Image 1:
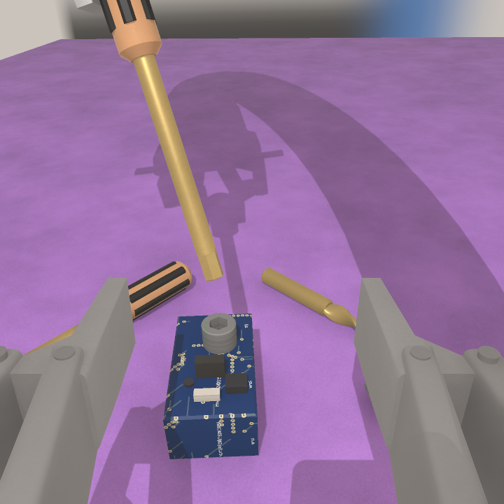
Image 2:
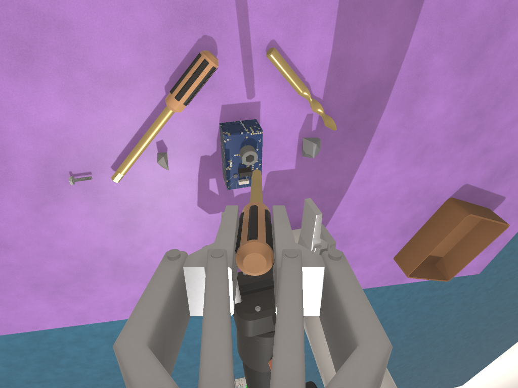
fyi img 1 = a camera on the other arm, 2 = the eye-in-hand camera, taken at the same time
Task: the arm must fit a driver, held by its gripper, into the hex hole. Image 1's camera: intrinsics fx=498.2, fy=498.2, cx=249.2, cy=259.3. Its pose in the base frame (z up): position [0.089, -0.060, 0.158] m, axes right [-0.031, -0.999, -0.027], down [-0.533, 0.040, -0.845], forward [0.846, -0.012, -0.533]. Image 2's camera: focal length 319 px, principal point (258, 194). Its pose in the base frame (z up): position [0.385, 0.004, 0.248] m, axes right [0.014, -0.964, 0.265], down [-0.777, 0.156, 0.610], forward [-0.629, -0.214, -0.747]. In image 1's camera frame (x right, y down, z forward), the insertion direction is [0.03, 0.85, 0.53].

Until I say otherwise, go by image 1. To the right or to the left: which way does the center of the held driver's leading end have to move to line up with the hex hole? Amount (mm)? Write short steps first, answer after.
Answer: Tip at (215, 278), hex hole at (218, 323)
Gap along the axis ≈ 21.5 mm
Pushed straight in, it lands at (218, 323)
Its miss has a component of 0.0 px to the left
Scale that way ≈ 2.54 px/mm
Offset = 0.0 / 2.54 = 0.0 mm
Answer: 0.0 mm

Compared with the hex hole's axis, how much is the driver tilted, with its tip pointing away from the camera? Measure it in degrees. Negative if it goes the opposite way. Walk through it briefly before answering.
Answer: If it were straight, the driver would be seen about 56° from end-on
It's seen about 78° from end-on
Its rear end leans 78 - 56 = 22° further from the camera, so its tip points nearer to the camera
Answer: -22

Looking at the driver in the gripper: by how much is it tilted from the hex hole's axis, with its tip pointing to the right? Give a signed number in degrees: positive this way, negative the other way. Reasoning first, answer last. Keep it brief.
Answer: Tip at (215, 278)
50 mm back along its center line: (172, 146)
If it were straight, that would be at (204, 148)
The difference has a component of 34.2 px to the left
At about 3.0 px/mm, that's 34.2 / 3.0 = 11.4 mm
Its rear end leans asin(11.4 / 50) = 13° that way, so its tip points to the right
Answer: +13

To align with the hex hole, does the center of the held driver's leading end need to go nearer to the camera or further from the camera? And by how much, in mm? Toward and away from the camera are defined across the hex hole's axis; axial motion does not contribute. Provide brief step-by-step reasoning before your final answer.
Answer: Image 1: tip at (215, 278), hex hole at (218, 323)
Image 2: tip at (256, 173), hex hole at (250, 158)
Let g be the gap along the axis, d the offset away from image 1's camera, and s the offset to the right in image 1
s ≈ 0.0 mm
In image 1 it looks 16.7 mm out along the axis: 0.77 g + 0.63 d = 16.7
In image 2 it looks 12.4 mm out along the axis: 0.58 g - 0.78 d + 0.23 s = 12.4
Solving: g = 21.6 mm, d = 0.1 mm
Answer: 0.1 mm nearer
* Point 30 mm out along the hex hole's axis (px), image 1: (213, 258)
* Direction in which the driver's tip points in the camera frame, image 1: [0.29, 0.94, 0.19]
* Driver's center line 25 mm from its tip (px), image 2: (256, 182)
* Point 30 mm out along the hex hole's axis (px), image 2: (259, 179)
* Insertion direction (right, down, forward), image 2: [-0.26, -0.61, 0.75]
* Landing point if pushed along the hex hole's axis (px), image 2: (250, 158)
